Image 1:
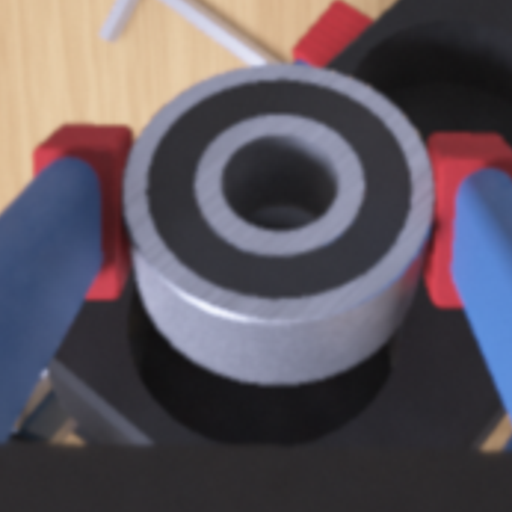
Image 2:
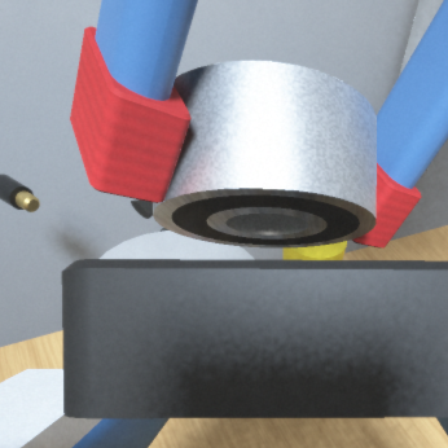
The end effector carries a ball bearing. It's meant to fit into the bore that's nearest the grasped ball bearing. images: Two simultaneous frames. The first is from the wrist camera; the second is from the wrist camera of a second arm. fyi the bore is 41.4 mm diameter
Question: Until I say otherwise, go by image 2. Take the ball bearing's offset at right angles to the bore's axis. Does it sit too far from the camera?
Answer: Yes.
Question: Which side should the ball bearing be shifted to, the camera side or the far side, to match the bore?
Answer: The camera side, 4.5 mm.
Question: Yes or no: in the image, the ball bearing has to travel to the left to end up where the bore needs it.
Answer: No
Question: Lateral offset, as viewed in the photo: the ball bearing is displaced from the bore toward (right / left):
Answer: Left
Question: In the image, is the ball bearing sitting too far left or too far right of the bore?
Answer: Left
